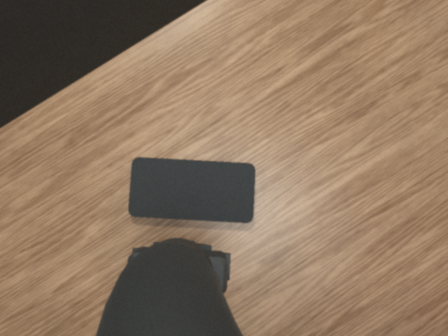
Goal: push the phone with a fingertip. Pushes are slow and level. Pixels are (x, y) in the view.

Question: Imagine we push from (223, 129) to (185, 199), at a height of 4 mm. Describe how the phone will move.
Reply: It slides along with almost no turn.
